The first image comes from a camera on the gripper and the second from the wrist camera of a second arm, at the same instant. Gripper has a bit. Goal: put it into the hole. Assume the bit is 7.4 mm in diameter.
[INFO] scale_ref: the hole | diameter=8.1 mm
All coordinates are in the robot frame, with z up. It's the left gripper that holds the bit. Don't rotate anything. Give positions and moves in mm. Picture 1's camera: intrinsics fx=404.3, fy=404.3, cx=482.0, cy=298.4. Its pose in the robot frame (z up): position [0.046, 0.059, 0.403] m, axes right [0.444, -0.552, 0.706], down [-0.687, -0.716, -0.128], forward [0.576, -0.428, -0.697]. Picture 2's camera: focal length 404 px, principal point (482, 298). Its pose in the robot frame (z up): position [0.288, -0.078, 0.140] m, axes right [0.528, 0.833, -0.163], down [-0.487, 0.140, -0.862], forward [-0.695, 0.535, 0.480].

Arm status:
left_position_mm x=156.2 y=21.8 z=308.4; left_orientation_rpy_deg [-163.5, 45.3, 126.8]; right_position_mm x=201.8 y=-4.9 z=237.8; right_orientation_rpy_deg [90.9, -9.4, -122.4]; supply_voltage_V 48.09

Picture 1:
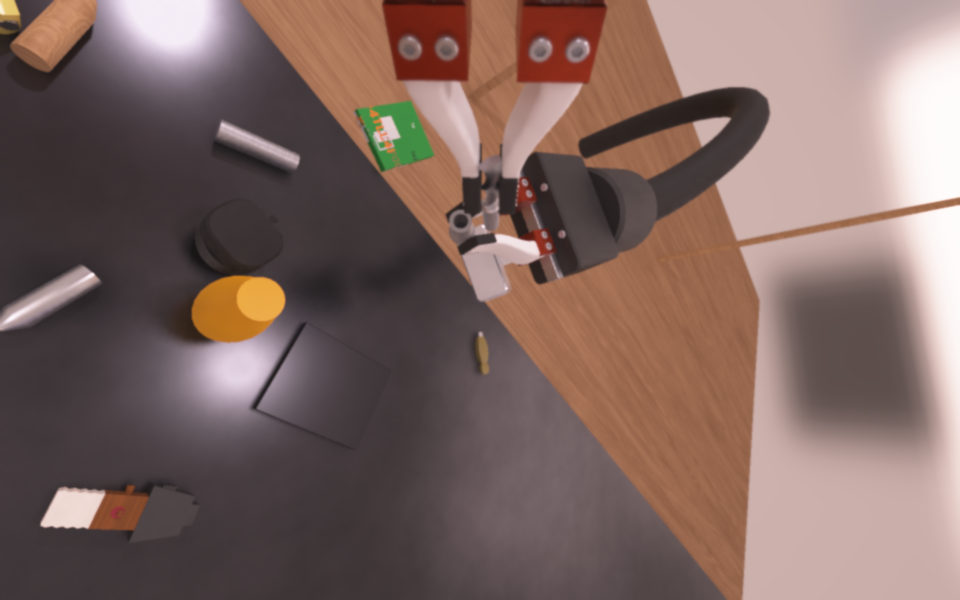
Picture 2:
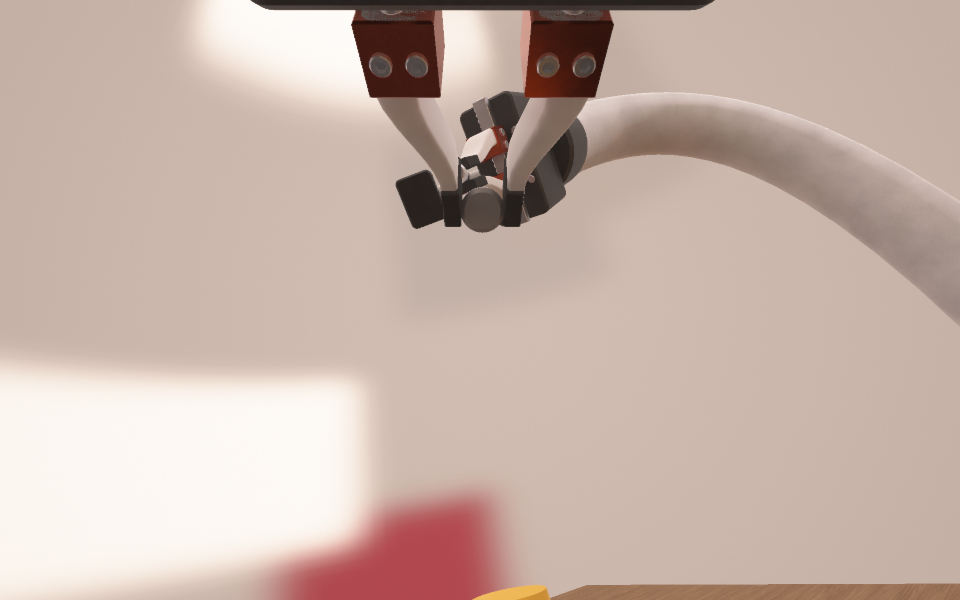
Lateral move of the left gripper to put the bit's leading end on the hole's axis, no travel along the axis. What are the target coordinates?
x=153.7 y=34.8 z=298.2
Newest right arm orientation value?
[90.9, -9.4, -122.4]
